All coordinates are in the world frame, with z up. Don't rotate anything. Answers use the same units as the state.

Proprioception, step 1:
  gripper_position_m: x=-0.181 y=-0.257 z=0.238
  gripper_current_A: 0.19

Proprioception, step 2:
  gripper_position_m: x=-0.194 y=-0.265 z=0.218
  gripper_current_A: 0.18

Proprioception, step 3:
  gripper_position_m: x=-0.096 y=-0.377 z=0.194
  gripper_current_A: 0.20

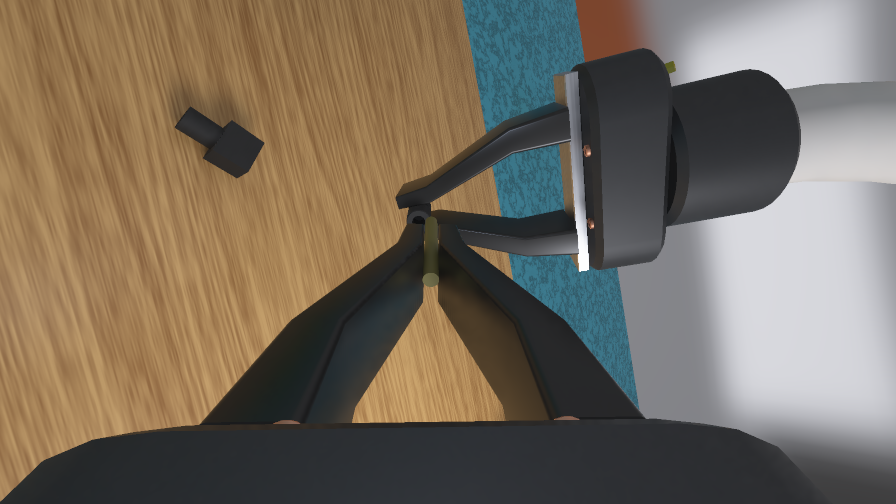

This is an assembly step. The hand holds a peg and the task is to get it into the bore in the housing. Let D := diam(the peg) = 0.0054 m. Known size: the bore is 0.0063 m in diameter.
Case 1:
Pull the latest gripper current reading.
0.20 A
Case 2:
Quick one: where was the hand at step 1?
x=-0.181 y=-0.257 z=0.238
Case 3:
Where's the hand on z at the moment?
0.194
